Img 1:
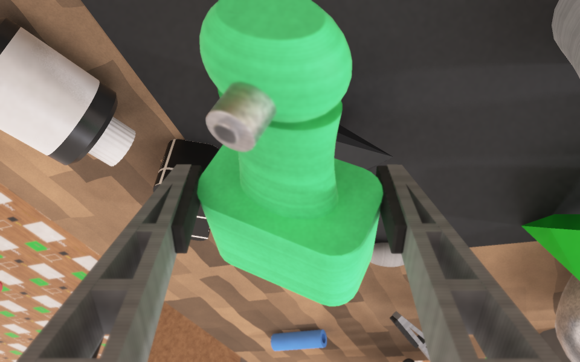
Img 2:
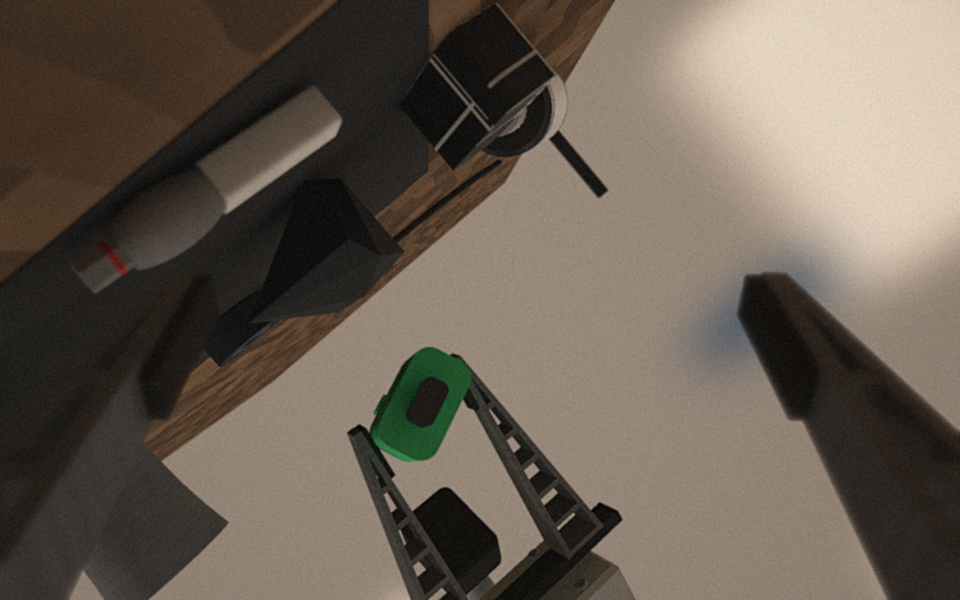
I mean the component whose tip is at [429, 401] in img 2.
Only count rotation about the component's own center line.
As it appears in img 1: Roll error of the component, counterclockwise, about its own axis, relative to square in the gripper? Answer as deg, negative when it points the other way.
-25.9
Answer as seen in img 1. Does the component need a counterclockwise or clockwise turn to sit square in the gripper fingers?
Counterclockwise
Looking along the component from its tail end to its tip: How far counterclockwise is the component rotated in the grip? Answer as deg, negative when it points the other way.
-25.9
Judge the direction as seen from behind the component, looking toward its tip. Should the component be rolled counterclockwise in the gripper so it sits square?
Yes
